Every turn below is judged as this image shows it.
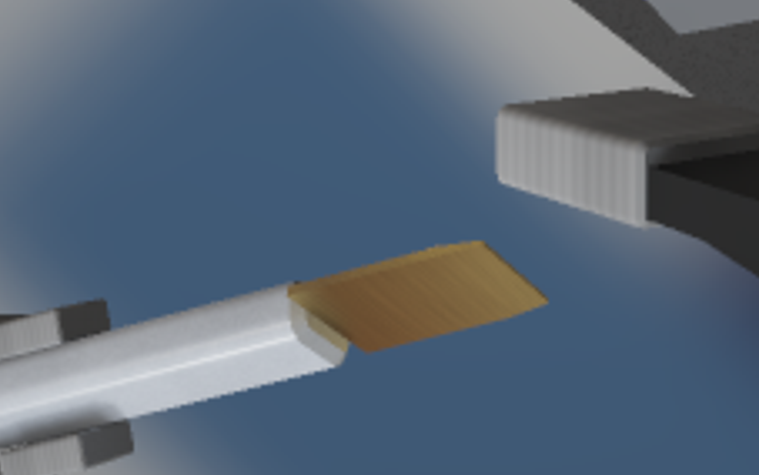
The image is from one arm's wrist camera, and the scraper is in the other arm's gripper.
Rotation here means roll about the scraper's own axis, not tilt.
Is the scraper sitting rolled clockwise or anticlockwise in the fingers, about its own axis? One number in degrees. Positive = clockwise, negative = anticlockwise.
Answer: 29

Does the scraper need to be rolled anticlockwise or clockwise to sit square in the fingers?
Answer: Anticlockwise

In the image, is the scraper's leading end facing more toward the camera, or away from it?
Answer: Toward
